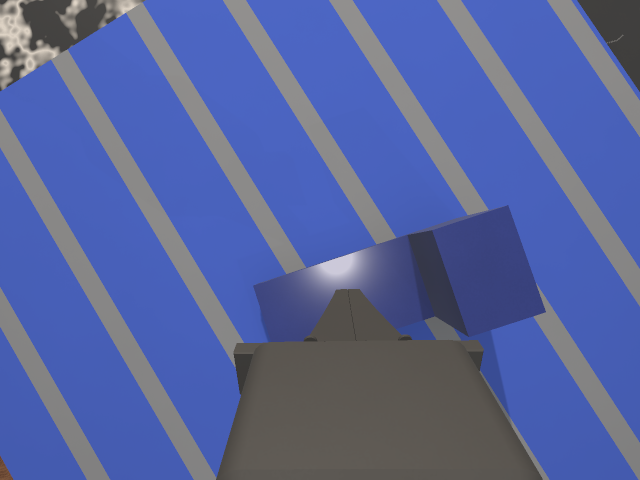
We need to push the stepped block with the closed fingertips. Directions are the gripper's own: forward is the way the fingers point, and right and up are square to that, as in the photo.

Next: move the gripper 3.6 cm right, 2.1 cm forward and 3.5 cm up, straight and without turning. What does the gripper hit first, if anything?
The stepped block

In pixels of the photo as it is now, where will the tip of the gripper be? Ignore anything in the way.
(411, 218)

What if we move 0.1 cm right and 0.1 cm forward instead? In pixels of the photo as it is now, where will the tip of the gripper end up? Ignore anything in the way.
(348, 294)

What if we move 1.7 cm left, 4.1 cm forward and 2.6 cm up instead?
(316, 224)

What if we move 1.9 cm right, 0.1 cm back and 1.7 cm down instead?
(381, 323)
